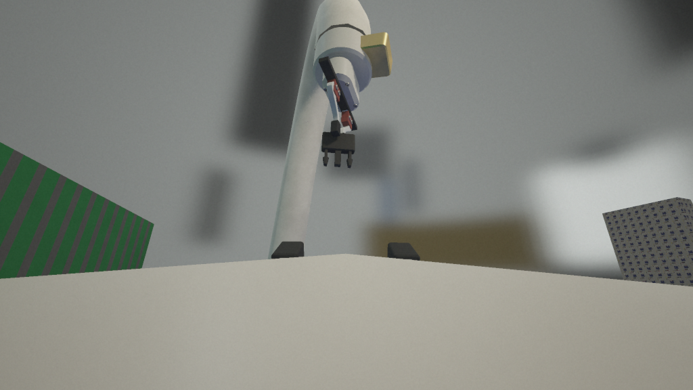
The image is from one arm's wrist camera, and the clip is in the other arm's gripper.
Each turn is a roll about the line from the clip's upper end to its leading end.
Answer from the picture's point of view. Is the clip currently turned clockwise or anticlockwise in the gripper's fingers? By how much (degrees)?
clockwise, 24°

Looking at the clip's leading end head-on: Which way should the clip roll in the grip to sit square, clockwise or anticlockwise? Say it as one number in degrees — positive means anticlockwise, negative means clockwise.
24

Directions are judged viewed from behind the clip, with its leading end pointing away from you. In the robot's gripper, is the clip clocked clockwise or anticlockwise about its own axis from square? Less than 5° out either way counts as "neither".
anticlockwise

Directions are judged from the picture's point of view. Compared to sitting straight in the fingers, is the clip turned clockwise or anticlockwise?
clockwise
